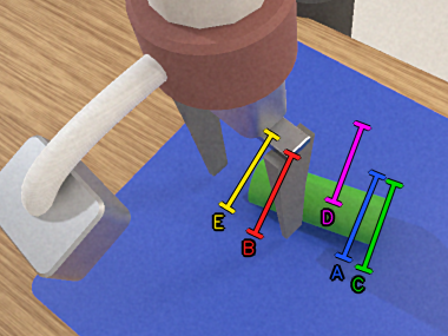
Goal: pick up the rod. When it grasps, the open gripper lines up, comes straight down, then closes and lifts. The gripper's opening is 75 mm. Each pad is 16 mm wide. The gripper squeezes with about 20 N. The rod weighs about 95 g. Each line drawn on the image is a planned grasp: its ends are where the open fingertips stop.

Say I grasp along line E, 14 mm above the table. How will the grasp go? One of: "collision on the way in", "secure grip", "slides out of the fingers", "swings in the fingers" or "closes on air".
closes on air
